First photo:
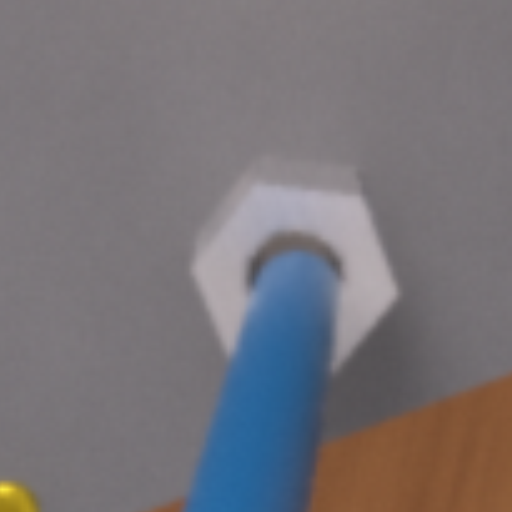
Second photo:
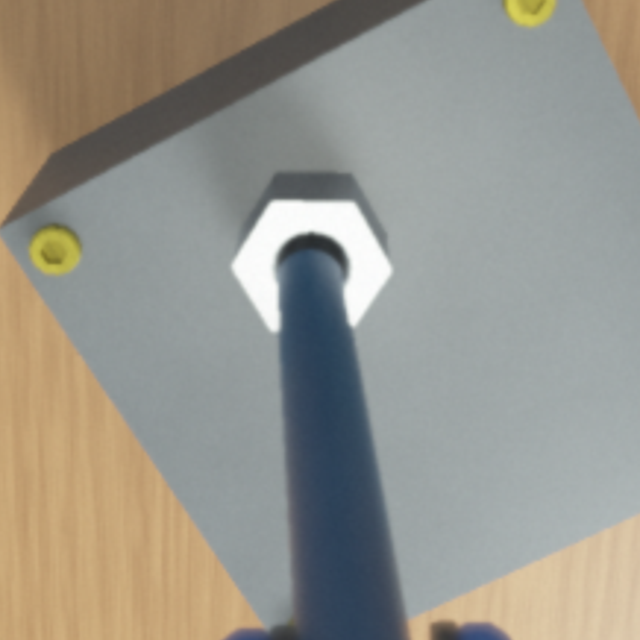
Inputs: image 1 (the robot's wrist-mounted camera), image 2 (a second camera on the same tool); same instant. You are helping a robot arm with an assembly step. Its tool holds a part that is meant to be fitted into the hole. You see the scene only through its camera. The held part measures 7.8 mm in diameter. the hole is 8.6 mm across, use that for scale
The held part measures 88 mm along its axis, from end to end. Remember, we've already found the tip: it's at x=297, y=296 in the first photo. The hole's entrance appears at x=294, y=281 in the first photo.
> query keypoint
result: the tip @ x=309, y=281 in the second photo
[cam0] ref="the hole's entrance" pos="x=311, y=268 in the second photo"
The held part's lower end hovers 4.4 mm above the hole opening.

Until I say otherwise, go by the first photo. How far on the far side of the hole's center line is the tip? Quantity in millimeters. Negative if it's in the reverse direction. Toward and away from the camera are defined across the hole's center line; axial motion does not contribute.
0
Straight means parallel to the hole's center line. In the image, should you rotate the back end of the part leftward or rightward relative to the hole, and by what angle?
Rightward, 4°
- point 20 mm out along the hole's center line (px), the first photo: x=294, y=349
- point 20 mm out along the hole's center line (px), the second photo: x=309, y=340
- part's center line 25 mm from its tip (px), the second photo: x=321, y=381
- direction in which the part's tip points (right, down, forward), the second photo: [-0.08, -0.33, 0.94]
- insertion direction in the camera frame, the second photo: [-0.02, -0.33, 0.94]
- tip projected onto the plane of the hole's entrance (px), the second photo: x=309, y=267
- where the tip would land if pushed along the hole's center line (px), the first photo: x=297, y=283
